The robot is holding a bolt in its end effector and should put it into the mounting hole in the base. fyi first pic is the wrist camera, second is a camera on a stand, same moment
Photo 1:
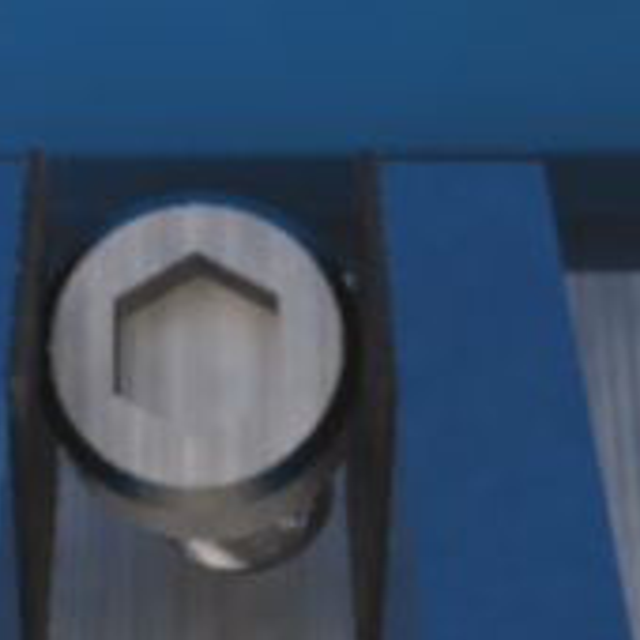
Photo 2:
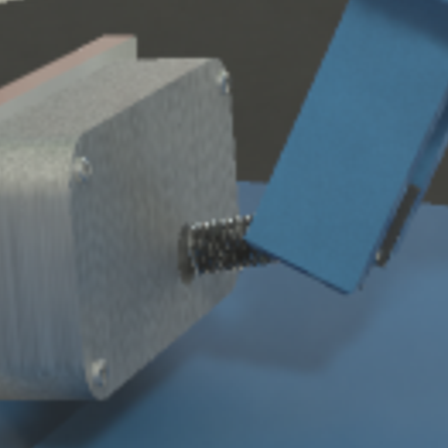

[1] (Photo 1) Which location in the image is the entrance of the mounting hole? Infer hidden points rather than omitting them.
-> (240, 481)

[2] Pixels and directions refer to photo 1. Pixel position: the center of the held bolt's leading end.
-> (232, 488)

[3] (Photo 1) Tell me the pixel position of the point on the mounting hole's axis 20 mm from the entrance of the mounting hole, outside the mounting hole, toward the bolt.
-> (239, 358)

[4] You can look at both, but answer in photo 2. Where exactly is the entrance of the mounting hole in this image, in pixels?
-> (186, 255)

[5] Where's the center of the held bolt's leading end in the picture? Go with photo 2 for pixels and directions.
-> (195, 249)

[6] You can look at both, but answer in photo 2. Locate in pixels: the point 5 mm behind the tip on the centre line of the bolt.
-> (221, 245)

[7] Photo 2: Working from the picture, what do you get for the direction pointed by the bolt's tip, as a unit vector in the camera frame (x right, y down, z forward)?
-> [-0.96, 0.14, 0.24]

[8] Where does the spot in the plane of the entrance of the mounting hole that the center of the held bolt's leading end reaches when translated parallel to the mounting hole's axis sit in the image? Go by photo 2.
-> (187, 249)

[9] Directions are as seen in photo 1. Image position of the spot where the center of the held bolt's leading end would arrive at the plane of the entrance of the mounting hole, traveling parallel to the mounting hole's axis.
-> (232, 497)

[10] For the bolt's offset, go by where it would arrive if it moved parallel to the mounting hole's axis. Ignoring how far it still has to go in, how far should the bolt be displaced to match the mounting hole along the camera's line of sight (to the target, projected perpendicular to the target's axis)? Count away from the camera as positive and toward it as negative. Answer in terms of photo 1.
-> +0.9 mm

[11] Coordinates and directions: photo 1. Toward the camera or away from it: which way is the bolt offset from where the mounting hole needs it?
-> Toward

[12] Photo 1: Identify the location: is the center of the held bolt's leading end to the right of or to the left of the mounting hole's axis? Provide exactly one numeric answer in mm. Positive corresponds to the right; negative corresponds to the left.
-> -0.5

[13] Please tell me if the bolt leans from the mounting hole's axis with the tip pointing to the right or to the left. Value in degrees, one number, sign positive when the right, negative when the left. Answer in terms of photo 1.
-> 3

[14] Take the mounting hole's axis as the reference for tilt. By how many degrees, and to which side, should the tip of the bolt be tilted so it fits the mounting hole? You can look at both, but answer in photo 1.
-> 3° to the left

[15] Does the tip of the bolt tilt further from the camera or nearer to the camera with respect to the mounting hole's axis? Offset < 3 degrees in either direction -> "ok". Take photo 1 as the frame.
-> further

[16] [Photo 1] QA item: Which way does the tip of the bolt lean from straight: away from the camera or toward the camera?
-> The tip leans 7° away from the camera.
